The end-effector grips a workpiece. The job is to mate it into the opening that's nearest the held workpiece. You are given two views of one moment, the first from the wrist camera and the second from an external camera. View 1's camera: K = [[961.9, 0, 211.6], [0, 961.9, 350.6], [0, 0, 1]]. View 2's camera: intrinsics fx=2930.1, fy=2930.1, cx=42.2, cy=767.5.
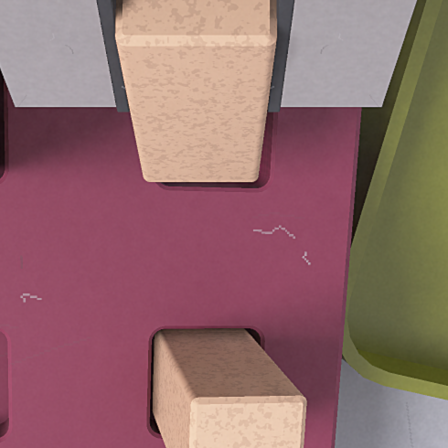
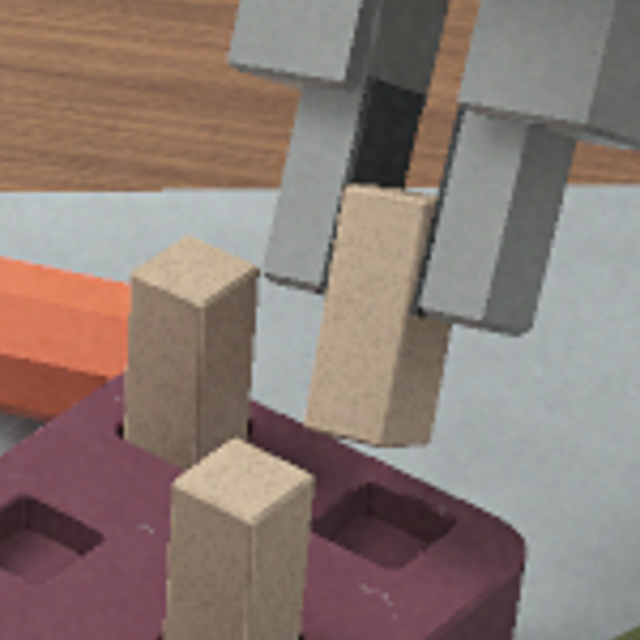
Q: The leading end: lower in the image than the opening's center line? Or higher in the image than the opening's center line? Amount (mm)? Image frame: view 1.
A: 0 mm
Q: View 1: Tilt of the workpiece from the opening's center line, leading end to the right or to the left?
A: right
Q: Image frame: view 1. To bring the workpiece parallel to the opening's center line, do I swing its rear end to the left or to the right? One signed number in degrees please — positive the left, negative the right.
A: -9.4
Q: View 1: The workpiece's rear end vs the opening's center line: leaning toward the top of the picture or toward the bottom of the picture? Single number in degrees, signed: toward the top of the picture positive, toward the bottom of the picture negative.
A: 25.7
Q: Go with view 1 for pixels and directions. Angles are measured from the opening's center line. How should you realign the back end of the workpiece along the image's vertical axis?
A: Tilt it down
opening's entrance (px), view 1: (216, 128)
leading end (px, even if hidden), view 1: (200, 129)
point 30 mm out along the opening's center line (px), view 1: (266, 140)
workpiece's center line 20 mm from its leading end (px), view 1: (198, 53)
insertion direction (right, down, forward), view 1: [-0.18, -0.27, 0.95]
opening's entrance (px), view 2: (381, 523)
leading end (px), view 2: (366, 437)
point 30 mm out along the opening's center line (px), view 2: (401, 356)
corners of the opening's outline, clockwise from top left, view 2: (304, 526), (368, 477), (458, 520), (395, 571)
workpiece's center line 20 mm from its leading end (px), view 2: (390, 303)
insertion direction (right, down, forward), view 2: [-0.02, 0.74, 0.67]
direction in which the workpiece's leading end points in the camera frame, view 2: [-0.15, 0.95, 0.26]
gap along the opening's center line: 13 mm
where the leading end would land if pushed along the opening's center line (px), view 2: (358, 510)
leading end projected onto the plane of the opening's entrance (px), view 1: (184, 124)
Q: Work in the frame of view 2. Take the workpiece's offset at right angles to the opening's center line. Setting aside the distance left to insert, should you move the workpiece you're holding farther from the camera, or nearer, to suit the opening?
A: Nearer
